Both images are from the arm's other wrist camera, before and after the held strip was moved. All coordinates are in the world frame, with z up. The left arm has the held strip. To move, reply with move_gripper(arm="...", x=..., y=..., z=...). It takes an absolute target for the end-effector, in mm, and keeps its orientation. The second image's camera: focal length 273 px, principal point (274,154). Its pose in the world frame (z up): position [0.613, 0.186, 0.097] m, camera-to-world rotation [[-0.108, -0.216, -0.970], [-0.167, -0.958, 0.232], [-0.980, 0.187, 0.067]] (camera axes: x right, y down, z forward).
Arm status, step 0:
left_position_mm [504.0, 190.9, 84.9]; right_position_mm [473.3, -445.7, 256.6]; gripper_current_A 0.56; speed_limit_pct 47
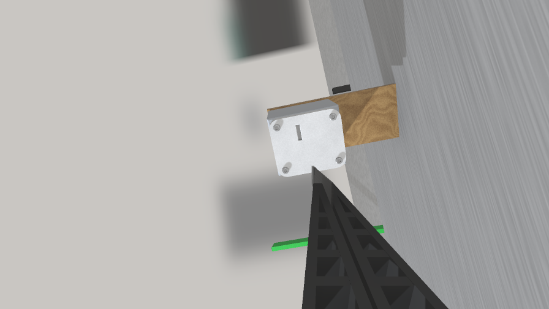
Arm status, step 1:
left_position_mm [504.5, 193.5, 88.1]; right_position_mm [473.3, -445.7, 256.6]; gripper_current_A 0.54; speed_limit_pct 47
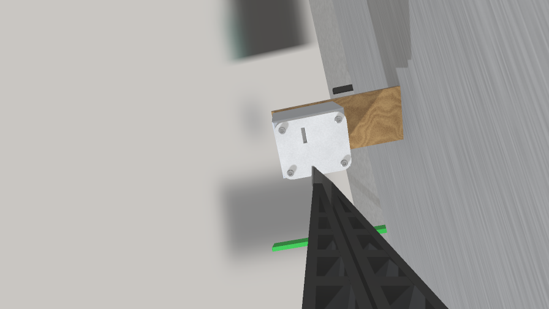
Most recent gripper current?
0.54 A
